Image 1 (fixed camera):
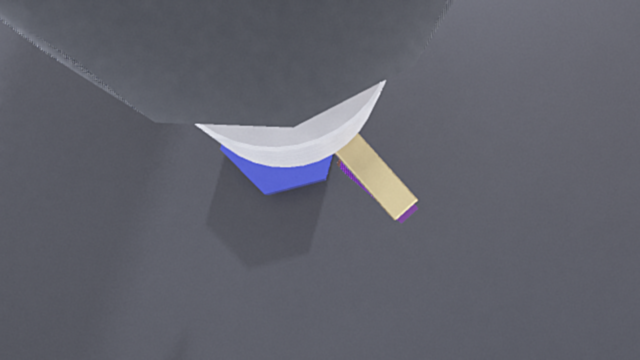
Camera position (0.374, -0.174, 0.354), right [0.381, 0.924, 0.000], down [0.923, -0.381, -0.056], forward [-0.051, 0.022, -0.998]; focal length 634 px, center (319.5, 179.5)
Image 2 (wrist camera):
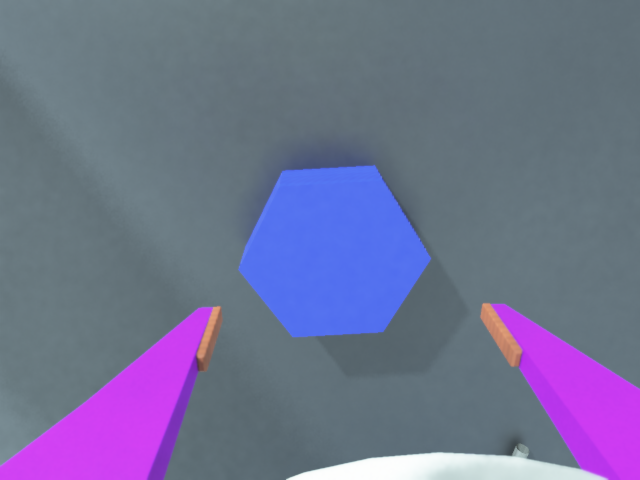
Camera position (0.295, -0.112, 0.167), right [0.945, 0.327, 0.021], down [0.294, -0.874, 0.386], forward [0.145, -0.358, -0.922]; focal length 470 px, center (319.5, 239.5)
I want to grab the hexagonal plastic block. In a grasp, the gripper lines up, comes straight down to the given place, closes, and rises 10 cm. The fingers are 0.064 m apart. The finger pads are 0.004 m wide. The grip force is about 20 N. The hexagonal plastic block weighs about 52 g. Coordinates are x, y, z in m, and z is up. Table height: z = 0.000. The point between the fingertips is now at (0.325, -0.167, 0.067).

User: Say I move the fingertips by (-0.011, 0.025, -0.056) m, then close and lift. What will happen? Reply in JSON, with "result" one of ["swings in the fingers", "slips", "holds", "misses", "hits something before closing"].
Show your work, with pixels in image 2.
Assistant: Open fingertips: (237, 153) and (428, 152)
Their height above the table: 0.010 m
Way in: clear.
Between the pads: nothing. They close 0.005 m to the side of it.
Answer: {"result": "misses"}
